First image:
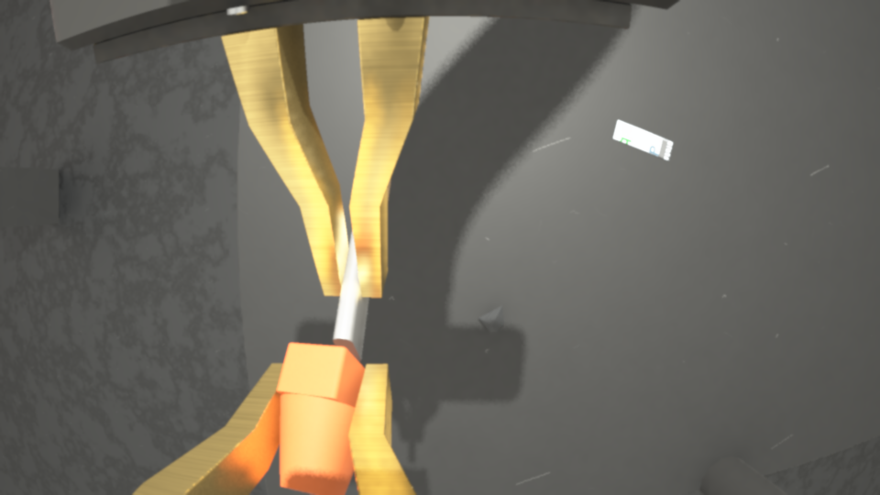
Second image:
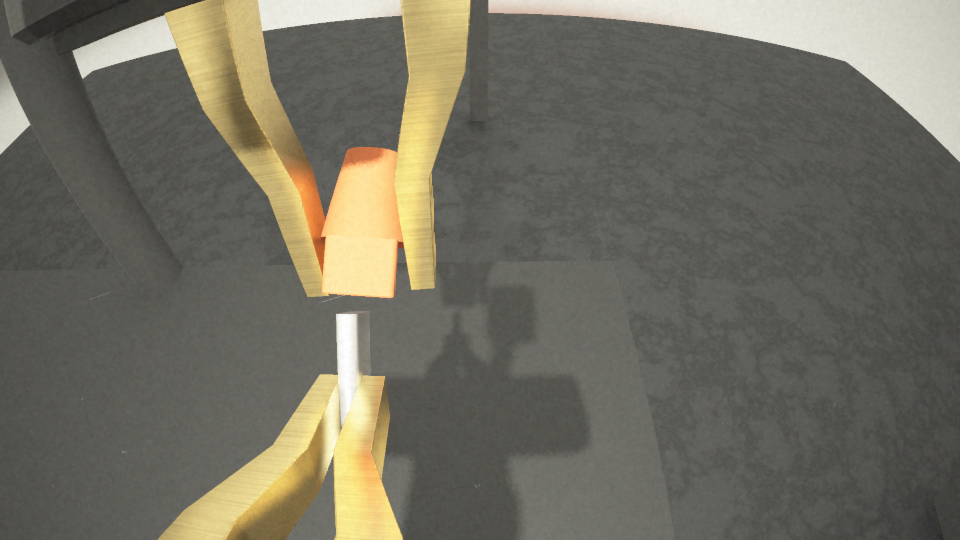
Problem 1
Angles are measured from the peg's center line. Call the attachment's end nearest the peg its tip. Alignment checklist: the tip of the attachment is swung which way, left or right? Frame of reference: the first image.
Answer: right
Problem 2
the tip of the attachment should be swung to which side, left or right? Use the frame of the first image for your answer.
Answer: left
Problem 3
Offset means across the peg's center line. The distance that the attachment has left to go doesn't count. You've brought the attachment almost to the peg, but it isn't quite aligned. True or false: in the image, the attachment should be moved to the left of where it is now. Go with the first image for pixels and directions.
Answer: False
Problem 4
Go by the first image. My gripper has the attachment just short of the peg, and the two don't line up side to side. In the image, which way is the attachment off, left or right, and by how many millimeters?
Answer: Left, 2 mm
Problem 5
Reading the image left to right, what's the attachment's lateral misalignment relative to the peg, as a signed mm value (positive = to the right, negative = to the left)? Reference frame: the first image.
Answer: -2 mm
